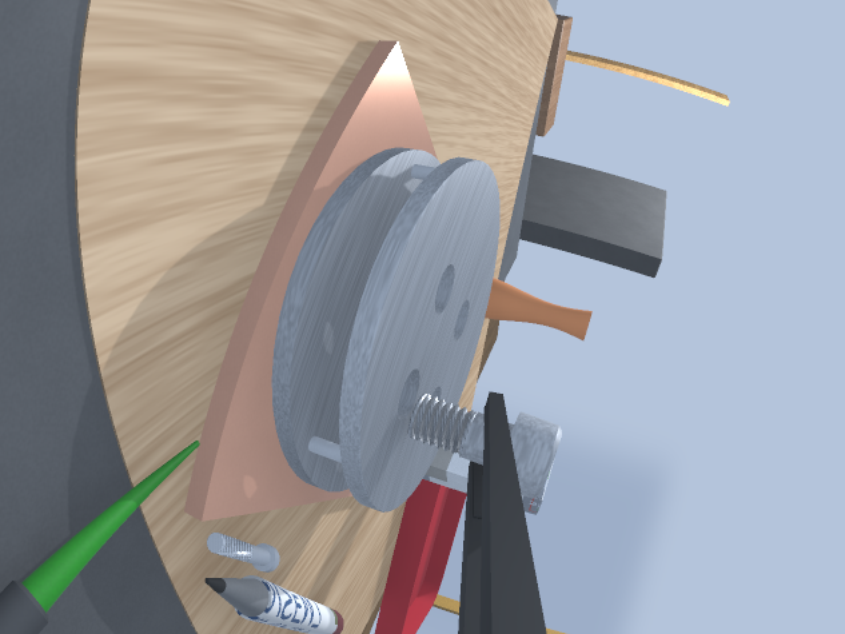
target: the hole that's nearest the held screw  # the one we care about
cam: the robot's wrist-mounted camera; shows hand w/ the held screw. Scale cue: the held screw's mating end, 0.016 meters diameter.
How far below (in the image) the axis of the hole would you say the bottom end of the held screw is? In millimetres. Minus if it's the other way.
5.5
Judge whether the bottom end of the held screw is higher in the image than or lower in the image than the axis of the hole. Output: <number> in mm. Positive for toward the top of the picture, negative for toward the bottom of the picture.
-5.5
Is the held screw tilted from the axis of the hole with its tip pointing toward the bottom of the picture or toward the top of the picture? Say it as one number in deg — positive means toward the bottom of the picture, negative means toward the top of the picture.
-2.7
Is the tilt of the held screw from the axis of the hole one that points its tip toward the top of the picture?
yes
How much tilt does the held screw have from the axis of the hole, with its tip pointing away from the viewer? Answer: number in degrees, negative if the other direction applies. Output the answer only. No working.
-1.0
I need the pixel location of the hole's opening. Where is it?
(409, 394)
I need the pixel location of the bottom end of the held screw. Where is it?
(417, 415)
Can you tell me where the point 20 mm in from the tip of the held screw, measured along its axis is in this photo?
(474, 436)
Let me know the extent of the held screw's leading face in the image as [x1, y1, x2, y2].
[408, 394, 426, 436]
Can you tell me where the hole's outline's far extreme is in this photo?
(415, 397)
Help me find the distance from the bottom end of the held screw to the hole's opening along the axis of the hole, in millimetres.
3.6
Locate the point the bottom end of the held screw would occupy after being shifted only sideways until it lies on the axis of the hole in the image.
(419, 398)
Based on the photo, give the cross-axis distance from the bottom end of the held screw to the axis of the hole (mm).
6.6
